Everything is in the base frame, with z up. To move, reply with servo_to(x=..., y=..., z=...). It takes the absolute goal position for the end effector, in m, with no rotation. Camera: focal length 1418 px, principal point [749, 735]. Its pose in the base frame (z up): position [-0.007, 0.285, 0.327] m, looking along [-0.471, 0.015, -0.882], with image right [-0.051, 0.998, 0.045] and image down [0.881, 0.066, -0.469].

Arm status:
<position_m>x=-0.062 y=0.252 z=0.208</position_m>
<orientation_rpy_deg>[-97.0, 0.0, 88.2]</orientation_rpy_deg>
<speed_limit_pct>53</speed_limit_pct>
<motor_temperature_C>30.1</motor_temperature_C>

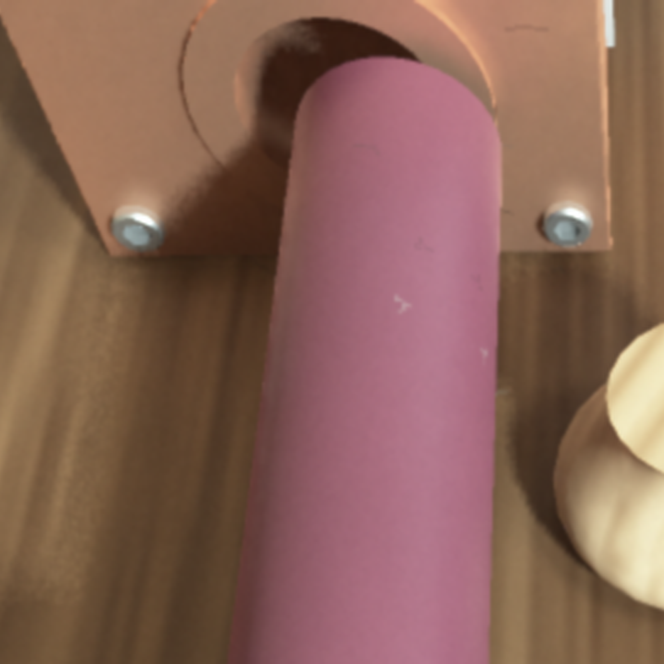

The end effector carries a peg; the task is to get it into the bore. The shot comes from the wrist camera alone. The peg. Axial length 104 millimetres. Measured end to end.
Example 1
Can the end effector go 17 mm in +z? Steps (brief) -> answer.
Now at x=-0.062 y=0.252 z=0.208
Move by x=0.000 y=0.000 z=0.017
x: -0.062 + 0.000 = -0.062
y: 0.252 + 0.000 = 0.252
z: 0.208 + 0.017 = 0.225
=> servo_to(x=-0.062, y=0.252, z=0.225)
